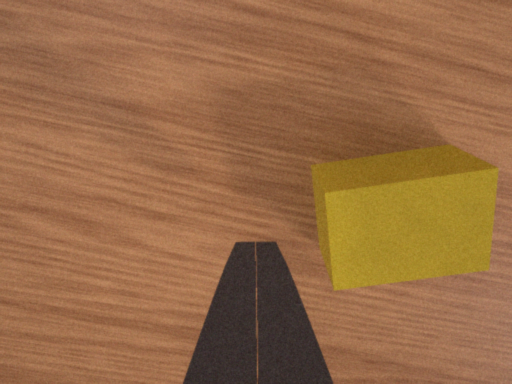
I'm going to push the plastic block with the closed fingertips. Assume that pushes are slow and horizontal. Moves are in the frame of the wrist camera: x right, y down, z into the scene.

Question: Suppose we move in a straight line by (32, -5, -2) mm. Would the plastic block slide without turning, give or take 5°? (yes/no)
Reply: yes

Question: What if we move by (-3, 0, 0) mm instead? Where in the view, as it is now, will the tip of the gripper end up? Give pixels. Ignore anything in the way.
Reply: (246, 247)
